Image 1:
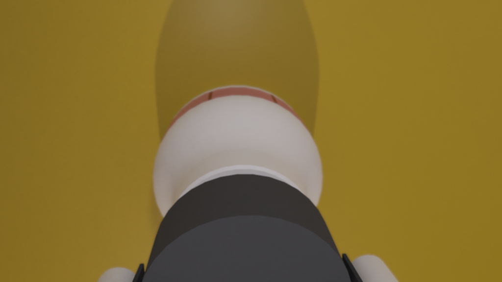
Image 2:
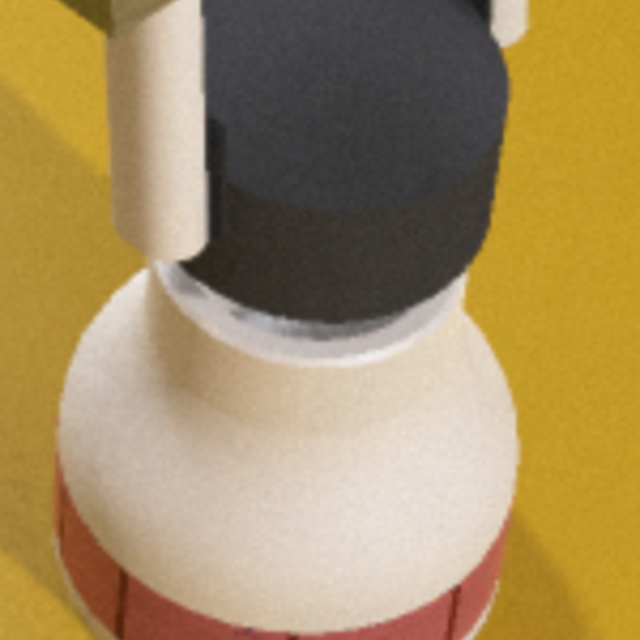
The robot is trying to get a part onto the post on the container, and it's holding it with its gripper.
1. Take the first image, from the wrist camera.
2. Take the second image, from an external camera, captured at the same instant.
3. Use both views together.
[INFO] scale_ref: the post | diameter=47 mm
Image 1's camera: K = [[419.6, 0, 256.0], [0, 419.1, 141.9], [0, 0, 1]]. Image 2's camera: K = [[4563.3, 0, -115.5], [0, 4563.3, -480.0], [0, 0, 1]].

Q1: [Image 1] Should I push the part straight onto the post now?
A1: Yes. It's lined up and straight, so slide it straight on.

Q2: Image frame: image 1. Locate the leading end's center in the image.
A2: (243, 255)

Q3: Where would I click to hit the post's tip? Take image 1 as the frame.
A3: (242, 234)

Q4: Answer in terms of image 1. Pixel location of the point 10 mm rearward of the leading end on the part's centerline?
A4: (244, 275)

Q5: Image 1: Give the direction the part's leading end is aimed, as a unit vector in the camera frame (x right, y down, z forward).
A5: [-0.07, -0.31, 0.95]

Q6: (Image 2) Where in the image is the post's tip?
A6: (310, 238)

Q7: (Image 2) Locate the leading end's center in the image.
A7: (315, 187)

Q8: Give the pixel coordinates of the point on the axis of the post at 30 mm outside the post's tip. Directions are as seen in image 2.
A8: (326, 99)

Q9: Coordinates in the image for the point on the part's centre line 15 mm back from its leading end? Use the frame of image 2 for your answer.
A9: (323, 117)

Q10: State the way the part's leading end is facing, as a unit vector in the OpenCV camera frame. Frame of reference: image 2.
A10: [-0.02, 0.77, 0.64]

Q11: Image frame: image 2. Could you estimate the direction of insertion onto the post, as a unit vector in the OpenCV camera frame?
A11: [-0.02, 0.77, 0.64]

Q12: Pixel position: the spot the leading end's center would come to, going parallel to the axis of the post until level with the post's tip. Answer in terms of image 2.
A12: (309, 239)

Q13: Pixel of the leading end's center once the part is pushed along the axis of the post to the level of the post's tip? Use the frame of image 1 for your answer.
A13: (241, 234)
